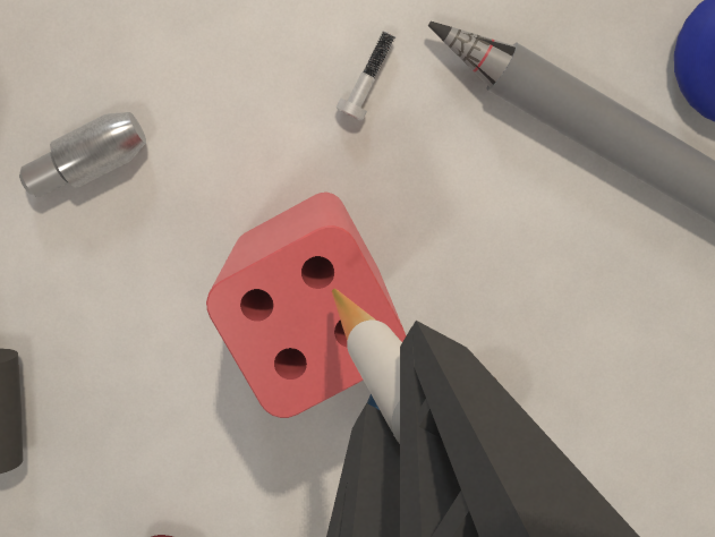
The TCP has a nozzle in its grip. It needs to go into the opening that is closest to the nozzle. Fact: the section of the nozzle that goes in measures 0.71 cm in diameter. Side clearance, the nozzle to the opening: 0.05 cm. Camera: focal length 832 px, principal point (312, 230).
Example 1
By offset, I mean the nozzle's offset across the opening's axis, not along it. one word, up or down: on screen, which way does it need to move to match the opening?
up

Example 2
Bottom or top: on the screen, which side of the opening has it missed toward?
bottom

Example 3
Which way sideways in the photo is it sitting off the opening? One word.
right

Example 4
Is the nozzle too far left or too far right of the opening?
right

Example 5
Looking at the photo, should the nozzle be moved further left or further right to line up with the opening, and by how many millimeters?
Further left, 3.7 mm

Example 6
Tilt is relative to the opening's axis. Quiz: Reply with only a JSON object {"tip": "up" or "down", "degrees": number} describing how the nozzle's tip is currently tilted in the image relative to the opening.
{"tip": "down", "degrees": 3.3}

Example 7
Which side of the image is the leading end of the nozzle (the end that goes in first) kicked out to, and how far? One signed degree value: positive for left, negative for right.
4.9°

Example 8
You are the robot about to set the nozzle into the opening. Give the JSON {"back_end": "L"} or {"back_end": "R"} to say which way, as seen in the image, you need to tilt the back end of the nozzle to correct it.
{"back_end": "L"}

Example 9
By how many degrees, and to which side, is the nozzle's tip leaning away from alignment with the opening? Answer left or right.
4.9 degrees, left
